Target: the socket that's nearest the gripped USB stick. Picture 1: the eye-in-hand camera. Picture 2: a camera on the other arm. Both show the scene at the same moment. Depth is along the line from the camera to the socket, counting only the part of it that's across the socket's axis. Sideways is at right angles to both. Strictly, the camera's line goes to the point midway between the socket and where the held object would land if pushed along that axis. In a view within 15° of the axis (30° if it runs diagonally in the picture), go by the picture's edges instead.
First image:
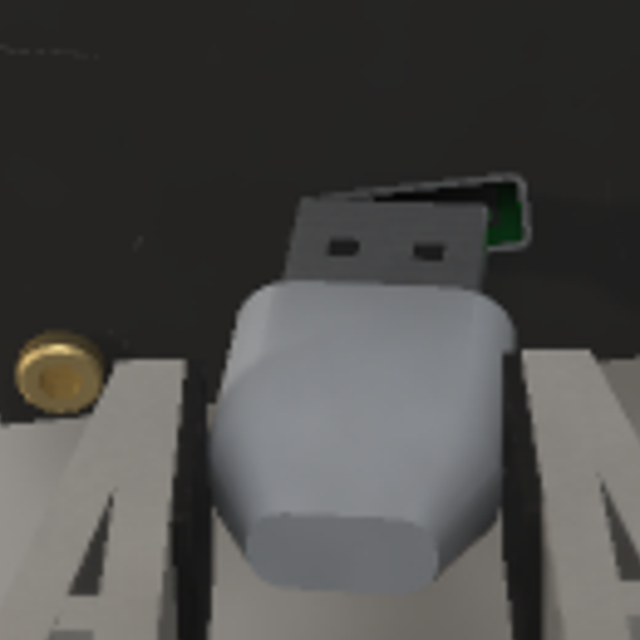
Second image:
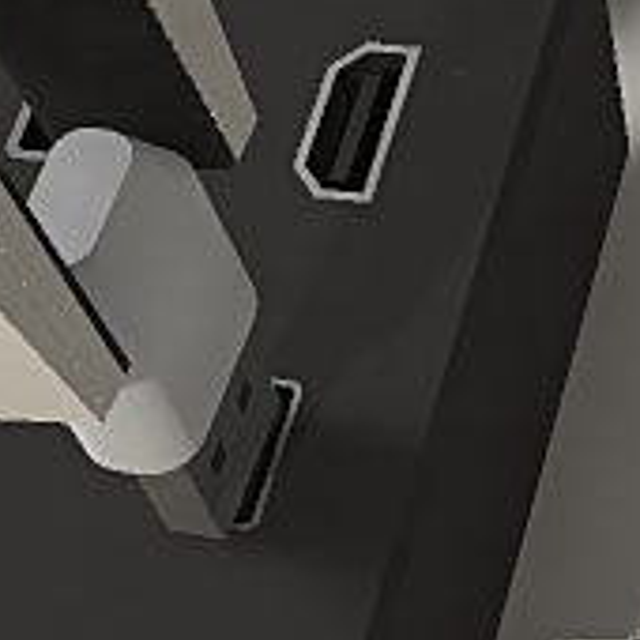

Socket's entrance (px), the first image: (424,221)
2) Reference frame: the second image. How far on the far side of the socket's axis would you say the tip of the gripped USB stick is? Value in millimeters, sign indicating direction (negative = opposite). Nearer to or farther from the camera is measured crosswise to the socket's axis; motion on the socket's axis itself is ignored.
-1.5
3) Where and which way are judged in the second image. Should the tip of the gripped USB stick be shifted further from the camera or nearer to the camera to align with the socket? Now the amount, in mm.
1.5 mm further
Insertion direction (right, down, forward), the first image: [-0.01, -0.64, 0.77]
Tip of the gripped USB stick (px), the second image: (226,464)
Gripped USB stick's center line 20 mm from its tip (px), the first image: (363,420)
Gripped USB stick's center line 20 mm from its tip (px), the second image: (134,305)
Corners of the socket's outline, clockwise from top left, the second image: (230,380), (297,386), (251,525), (182,518)
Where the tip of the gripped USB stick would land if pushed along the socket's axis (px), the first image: (394,220)
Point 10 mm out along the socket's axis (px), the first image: (430,317)
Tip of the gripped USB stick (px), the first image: (394,228)
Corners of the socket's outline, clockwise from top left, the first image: (321,200), (518,178), (524,242), (332,263)
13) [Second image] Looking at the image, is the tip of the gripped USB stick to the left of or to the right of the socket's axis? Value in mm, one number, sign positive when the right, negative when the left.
-1.2
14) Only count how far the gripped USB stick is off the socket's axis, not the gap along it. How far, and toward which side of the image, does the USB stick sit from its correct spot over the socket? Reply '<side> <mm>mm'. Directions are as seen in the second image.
left 1.2mm
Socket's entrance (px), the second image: (240,451)
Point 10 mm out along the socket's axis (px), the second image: (209,362)
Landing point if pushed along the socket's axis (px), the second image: (229,472)
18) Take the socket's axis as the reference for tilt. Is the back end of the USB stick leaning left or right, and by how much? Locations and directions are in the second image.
Left, 5.9°
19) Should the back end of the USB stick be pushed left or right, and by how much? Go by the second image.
Right, 5.9°
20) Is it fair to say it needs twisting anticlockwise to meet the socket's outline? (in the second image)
Yes
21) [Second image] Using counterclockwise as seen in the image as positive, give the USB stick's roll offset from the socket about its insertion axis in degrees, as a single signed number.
-6.0
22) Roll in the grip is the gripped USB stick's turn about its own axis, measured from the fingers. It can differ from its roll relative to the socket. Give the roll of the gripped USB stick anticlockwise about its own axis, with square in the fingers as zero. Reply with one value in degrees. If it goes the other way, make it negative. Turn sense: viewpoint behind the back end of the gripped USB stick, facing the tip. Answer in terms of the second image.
-0.1
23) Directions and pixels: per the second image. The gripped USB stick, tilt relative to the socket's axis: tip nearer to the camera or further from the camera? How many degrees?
4.1° further
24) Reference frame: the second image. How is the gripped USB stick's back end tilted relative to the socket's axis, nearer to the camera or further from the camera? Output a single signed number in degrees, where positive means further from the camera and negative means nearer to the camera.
-4.1
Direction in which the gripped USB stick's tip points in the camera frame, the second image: [0.11, 0.46, 0.88]
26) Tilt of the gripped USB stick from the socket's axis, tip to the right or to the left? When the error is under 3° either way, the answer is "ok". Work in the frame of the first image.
Right
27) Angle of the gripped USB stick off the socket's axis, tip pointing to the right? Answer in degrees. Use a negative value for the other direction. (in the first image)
6.7
